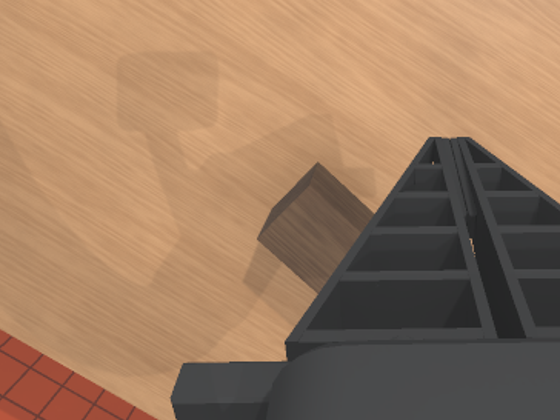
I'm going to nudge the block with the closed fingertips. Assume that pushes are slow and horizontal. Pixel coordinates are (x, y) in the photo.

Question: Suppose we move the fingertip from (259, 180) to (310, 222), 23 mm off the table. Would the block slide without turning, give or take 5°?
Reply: Yes.
